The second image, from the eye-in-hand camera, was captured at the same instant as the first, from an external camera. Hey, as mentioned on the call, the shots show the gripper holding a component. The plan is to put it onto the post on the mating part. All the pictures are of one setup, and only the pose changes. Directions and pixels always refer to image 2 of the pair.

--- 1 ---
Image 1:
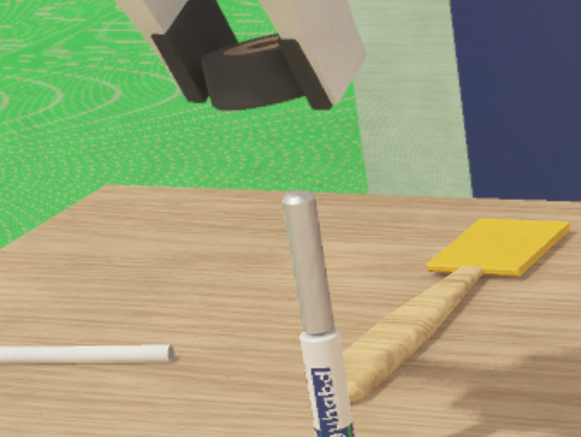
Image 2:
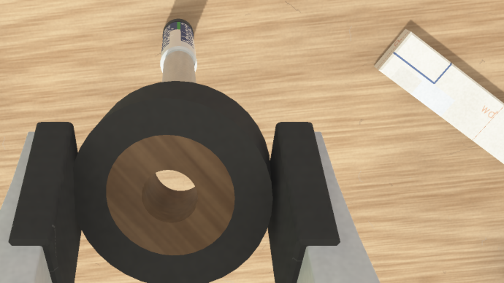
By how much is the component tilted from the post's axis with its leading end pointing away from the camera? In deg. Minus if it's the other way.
3
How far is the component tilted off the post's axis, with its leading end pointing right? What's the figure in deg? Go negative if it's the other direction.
7
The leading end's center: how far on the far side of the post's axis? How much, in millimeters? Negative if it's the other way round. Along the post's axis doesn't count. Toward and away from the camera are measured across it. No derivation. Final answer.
2
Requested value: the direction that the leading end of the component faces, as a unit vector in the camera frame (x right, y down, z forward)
[0.13, -0.24, 0.96]

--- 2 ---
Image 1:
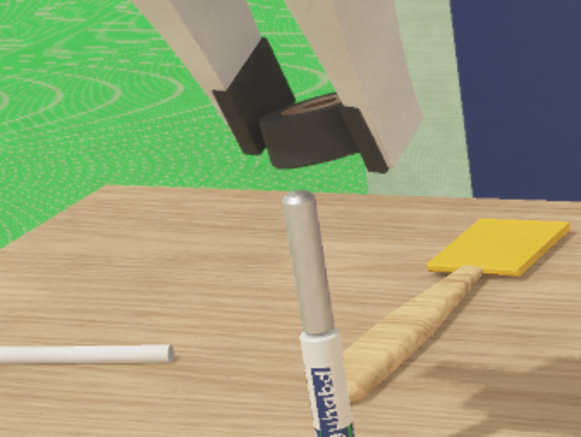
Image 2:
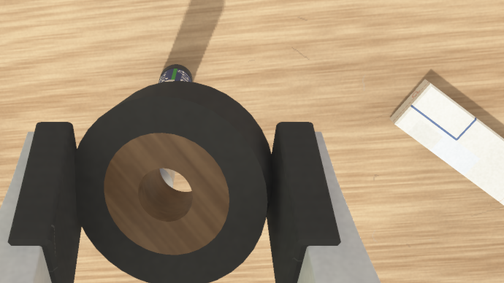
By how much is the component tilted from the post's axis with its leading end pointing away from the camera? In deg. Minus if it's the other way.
1
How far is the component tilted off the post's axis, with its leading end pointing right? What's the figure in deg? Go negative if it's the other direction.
11
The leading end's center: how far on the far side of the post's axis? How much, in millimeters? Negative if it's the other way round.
-8
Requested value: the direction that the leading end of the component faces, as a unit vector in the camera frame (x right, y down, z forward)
[0.24, -0.21, 0.95]

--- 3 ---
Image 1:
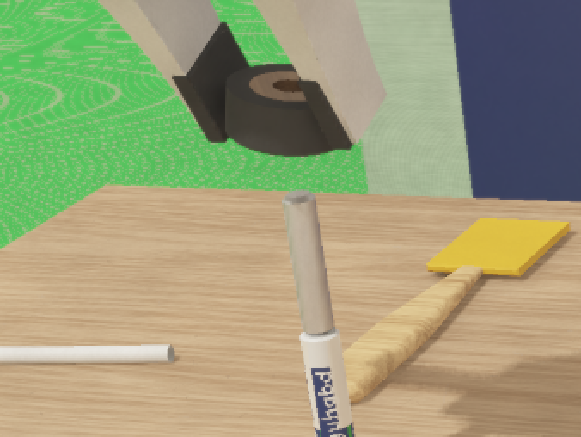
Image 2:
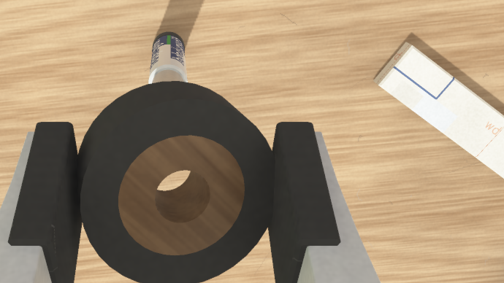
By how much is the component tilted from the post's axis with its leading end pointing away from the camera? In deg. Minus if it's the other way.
2
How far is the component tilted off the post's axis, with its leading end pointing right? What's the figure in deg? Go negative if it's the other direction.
-12
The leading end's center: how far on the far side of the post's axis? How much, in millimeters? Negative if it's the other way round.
0
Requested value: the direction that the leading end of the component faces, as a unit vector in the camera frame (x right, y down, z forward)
[-0.22, -0.25, 0.94]

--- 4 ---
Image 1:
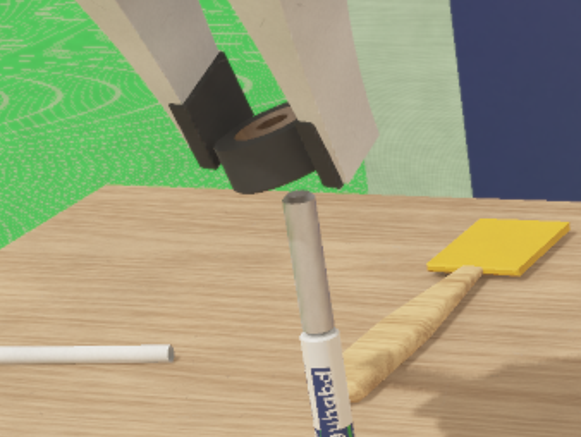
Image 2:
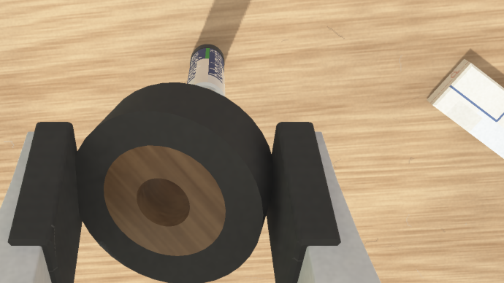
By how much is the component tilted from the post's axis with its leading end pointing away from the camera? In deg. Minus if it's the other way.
-8
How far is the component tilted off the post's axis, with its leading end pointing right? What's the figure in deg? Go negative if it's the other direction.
13
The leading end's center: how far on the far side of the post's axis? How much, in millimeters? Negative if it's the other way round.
-2
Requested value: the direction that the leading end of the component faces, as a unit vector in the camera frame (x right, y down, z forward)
[0.30, -0.38, 0.88]

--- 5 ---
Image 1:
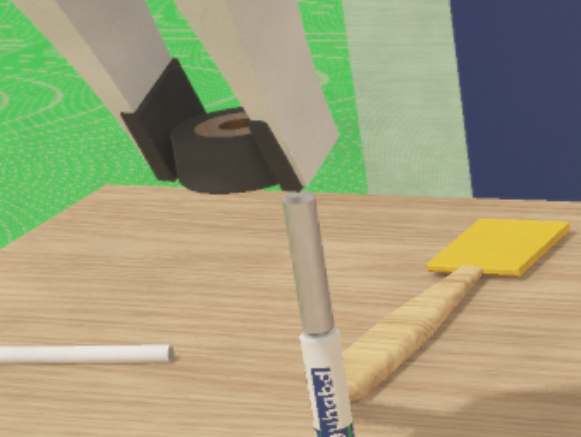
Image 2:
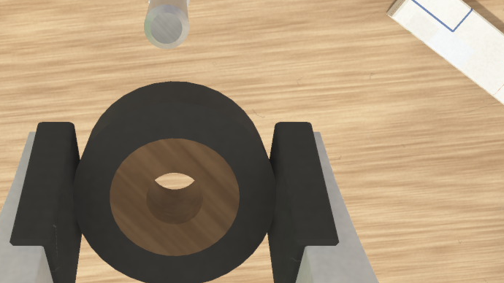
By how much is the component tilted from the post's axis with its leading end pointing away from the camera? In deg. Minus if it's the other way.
1
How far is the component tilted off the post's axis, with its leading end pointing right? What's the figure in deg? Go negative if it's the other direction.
0
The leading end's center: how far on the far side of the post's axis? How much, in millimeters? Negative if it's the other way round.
20
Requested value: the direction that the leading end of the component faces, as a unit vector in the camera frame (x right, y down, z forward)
[0.00, -0.28, 0.96]
